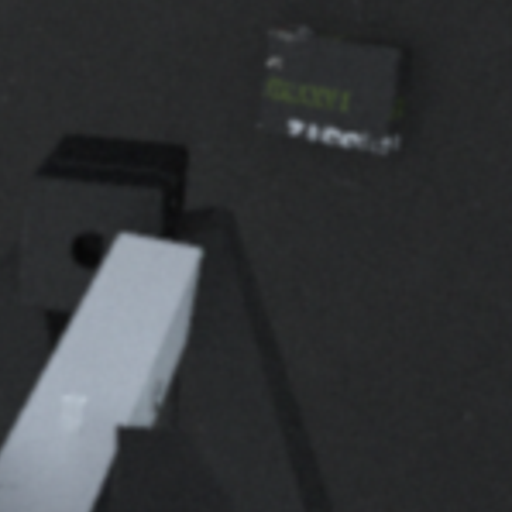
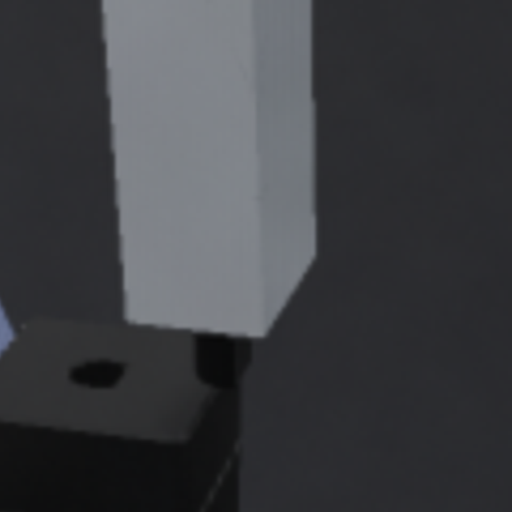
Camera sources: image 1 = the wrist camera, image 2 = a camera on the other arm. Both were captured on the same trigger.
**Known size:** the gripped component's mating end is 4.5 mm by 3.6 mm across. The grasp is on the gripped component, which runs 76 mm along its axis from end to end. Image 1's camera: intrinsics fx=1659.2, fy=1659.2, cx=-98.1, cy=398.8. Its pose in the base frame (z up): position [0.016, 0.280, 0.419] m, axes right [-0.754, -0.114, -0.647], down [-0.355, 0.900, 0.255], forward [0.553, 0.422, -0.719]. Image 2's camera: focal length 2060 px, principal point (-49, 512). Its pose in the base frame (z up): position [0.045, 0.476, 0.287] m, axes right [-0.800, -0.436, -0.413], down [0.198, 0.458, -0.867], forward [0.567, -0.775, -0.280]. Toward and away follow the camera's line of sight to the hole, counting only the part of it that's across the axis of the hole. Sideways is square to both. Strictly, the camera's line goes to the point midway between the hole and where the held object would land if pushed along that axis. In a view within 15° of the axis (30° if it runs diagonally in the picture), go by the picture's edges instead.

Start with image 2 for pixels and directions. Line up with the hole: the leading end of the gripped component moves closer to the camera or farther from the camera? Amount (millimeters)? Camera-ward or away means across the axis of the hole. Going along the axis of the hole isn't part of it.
farther, 2.7 mm
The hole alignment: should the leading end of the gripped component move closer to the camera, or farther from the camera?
farther
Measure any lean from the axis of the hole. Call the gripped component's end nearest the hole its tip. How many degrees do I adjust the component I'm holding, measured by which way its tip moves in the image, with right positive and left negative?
-3°
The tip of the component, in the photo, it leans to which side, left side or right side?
right
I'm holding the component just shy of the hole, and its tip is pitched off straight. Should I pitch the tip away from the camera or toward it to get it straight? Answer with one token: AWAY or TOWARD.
TOWARD
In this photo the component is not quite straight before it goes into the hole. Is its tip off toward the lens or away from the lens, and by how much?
Away from the lens, 5°
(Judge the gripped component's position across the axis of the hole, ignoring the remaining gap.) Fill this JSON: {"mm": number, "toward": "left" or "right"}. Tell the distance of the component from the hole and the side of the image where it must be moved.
{"mm": 9.1, "toward": "left"}
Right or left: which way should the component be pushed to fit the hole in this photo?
It should be pushed to the left.
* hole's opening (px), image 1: (90, 251)
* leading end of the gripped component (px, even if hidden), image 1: (163, 264)
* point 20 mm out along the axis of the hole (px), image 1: (58, 303)
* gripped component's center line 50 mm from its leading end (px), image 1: (70, 463)
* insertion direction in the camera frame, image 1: [0.28, -0.38, 0.88]
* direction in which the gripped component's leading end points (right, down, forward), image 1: [0.31, -0.46, 0.83]
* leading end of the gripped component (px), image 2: (226, 373)
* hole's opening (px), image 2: (102, 372)
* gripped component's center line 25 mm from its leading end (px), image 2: (211, 44)
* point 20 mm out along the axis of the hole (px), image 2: (98, 112)
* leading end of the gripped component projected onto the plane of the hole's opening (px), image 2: (226, 388)
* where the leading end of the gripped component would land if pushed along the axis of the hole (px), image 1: (165, 261)
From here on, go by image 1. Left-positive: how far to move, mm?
8.9 mm
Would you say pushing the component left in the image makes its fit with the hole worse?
No
